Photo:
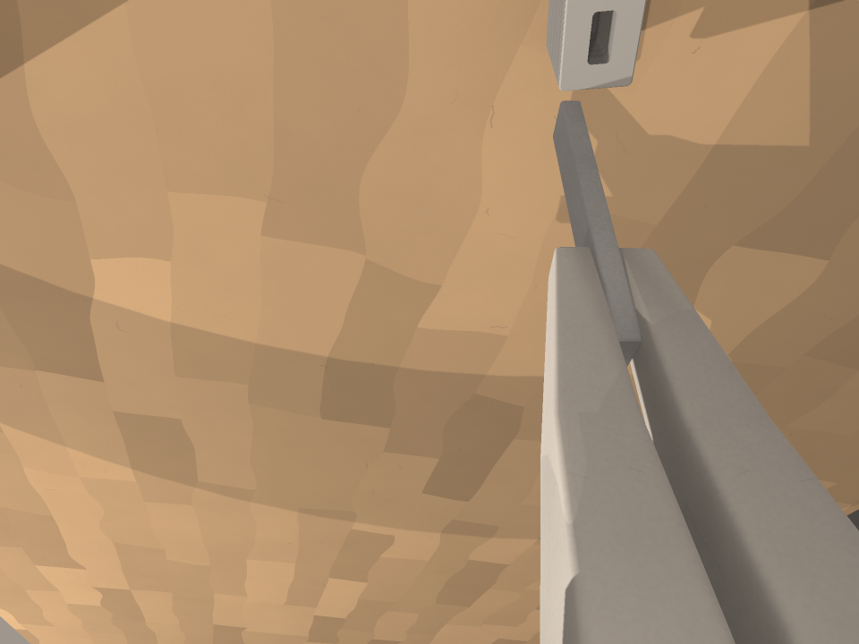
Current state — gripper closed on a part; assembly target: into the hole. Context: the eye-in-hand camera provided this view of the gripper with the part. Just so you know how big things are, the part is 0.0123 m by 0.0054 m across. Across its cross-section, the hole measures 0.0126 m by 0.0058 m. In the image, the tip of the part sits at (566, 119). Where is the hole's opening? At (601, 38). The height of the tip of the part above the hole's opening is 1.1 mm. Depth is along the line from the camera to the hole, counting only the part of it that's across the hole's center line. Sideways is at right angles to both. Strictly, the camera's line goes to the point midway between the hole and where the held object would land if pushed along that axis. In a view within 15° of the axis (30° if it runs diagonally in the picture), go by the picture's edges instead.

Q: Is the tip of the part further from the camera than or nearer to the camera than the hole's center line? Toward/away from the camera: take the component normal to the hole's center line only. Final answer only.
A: Further

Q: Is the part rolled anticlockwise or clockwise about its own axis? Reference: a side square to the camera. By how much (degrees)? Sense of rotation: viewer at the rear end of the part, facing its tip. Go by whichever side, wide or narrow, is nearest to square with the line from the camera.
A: 22.2 degrees clockwise

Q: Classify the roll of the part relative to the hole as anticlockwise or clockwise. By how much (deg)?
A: 5.6 degrees clockwise

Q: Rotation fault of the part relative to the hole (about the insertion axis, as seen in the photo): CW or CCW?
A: CW

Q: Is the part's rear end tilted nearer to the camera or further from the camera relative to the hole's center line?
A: Further

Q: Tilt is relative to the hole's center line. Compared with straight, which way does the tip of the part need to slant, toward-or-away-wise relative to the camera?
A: Away from the camera

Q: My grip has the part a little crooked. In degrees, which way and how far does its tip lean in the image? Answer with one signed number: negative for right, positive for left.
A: -2.9°

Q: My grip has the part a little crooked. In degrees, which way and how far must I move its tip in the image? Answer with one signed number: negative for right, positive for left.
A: 2.9°
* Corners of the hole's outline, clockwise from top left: (593, 12), (617, 9), (609, 63), (586, 65)
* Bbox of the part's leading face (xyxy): [553, 101, 579, 136]
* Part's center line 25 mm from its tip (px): (580, 183)
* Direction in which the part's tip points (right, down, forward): [-0.01, -0.83, 0.56]
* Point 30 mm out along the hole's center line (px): (628, 94)
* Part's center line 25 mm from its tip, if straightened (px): (581, 170)
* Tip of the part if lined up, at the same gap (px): (602, 40)
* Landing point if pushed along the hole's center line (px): (565, 117)
